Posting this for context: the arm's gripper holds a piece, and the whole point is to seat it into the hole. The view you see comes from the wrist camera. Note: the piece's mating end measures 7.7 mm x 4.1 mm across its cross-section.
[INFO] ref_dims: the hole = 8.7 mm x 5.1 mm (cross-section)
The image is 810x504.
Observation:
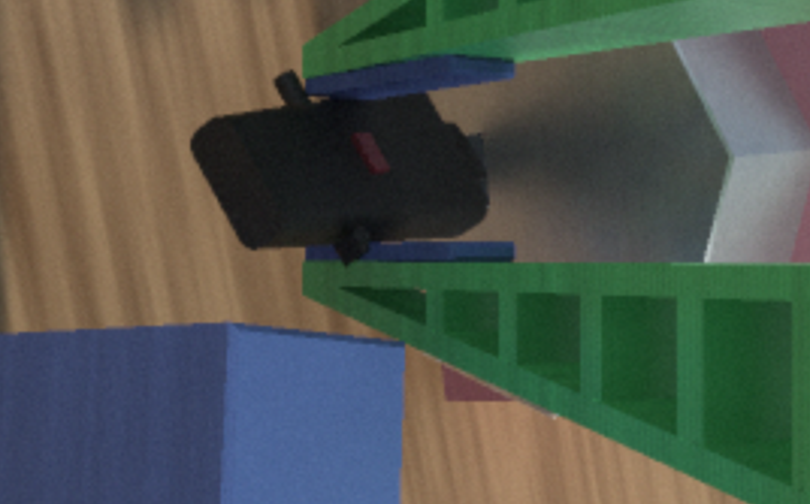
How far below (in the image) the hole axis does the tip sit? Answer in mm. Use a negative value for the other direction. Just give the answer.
-1.6
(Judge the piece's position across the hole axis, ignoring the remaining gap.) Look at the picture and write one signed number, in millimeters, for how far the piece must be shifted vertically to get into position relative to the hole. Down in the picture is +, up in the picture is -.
+1.6 mm
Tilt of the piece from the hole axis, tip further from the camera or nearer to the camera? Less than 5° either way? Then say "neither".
further
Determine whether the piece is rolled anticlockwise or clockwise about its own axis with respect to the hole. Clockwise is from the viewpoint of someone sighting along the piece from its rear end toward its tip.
anticlockwise
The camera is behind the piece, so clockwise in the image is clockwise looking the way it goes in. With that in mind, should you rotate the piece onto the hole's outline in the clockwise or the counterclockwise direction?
Rotate it in the clockwise direction.
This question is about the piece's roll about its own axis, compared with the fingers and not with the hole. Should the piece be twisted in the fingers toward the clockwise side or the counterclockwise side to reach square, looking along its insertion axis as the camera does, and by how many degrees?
the clockwise side, 30 degrees
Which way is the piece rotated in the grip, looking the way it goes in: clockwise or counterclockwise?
counterclockwise
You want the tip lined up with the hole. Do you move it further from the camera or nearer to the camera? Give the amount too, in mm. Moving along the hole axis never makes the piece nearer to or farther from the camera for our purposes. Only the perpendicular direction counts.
1.0 mm further
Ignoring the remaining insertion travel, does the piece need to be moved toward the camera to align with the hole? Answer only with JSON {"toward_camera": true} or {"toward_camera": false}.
{"toward_camera": false}
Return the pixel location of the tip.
(467, 158)
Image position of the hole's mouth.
(468, 171)
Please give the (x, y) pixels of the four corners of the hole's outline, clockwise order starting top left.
(448, 137), (480, 133), (488, 205), (455, 209)
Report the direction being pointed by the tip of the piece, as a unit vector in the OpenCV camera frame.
[0.47, -0.10, 0.88]
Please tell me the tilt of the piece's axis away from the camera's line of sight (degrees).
25
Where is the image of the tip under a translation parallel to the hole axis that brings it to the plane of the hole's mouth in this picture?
(473, 157)
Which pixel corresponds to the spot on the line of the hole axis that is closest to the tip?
(462, 172)
